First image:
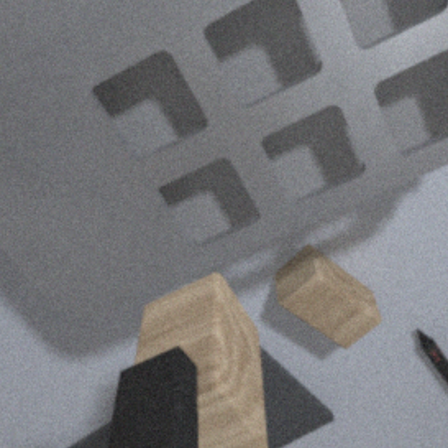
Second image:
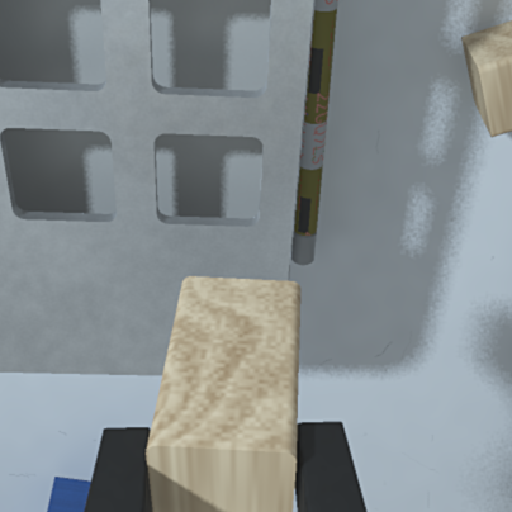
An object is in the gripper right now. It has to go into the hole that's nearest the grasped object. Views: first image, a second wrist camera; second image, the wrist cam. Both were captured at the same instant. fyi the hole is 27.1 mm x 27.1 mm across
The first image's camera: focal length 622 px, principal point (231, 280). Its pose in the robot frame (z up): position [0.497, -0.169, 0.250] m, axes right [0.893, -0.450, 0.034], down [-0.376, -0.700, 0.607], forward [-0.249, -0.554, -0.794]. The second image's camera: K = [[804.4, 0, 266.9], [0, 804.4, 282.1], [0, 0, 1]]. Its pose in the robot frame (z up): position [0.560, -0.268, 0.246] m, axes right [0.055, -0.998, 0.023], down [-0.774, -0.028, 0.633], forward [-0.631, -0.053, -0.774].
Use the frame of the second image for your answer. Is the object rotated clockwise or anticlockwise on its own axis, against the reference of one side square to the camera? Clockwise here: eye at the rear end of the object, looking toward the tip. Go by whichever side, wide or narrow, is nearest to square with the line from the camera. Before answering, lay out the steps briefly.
Across its tip, its midline runs from (184, 321) to (298, 326)
Square to the camera, that would run from (184, 317) to (298, 330)
So it's rolled about 5° anticlockwise
Answer: Anticlockwise
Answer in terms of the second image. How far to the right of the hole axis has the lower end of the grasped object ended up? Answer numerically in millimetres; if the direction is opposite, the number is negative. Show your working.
Tip at (241, 323), hole at (208, 182)
Gap along the axis ≈ 45.6 mm
Pushed straight in, it lands at (241, 207)
Its miss has a component of 34.1 px to the right
Scale that way ≈ 3.85 px/mm
Offset = 34.1 / 3.85 = 8.9 mm
Answer: 8.9
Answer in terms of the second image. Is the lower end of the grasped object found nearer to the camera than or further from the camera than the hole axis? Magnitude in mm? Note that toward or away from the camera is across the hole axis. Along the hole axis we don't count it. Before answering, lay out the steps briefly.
The second image: tip at (241, 323), hole at (208, 182)
The first image: tip at (202, 321), hole at (209, 205)
Let g be the gap along the axis, d the offset away from the second image's camera, and s the offset to the right in the second image
s ≈ 8.9 mm
In the second image it looks 30.3 mm out along the axis: 0.53 g + 0.85 d - 0.03 s = 30.3
In the first image it looks -2.5 mm across the axis (right is positive): -0.89 d + 0.46 s = -2.5
Solving: g = 45.8 mm, d = 7.4 mm
Answer: Further, 7.4 mm
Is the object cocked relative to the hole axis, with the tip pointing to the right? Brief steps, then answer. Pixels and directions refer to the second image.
Tip at (241, 323)
30 mm back along its center line: (229, 427)
If it were straight, that would be at (241, 429)
The difference has a component of 11.7 px to the left
At about 5.26 px/mm, that's 11.7 / 5.26 = 2.2 mm
Its rear end leans asin(2.2 / 30) = 4° that way, so its tip points to the right
Answer: Yes
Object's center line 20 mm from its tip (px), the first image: (199, 367)
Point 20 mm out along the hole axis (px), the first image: (209, 238)
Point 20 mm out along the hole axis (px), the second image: (205, 227)
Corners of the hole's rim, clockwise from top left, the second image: (153, 133), (263, 137), (258, 226), (157, 223)
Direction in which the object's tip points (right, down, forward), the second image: [0.05, -0.62, 0.78]
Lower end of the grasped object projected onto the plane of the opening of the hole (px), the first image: (202, 233)
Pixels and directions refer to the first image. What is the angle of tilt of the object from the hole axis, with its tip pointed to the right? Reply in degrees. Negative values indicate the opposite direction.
1
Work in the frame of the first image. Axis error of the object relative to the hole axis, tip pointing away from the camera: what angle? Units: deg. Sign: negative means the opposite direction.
4
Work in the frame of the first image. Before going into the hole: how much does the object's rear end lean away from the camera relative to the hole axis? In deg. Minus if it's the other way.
-4
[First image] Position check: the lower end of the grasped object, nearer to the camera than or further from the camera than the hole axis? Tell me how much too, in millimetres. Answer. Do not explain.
Further, 11.3 mm
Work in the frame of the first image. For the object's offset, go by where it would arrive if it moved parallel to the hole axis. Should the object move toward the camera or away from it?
toward
